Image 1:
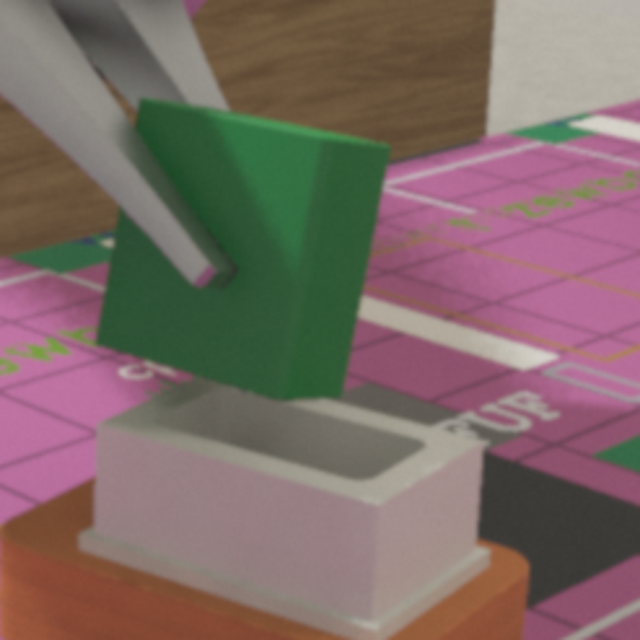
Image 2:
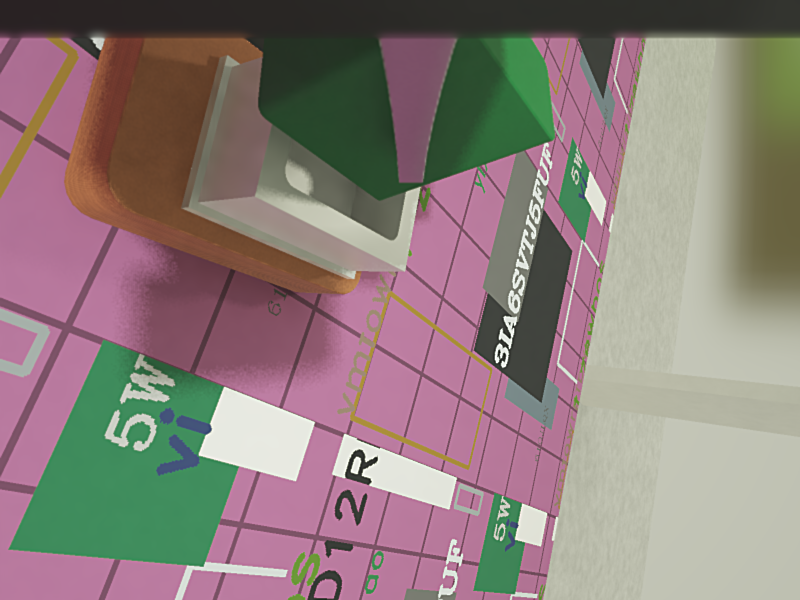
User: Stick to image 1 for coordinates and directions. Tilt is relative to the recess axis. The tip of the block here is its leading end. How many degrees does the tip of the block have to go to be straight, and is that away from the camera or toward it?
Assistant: 11°, away from the camera
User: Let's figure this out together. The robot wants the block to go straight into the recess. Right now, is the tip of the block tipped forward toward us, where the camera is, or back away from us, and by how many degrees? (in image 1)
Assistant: Forward toward us, 11 degrees.
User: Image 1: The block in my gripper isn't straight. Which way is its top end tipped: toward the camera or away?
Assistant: Away from the camera.
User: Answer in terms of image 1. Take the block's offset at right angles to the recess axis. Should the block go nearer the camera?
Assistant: Yes
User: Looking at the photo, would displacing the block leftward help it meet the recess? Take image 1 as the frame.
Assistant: No
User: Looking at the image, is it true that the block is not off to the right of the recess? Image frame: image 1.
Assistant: Yes
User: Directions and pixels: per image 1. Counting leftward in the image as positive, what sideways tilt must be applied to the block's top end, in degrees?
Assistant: 9°
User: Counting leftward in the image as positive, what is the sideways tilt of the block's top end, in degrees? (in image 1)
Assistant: -9°
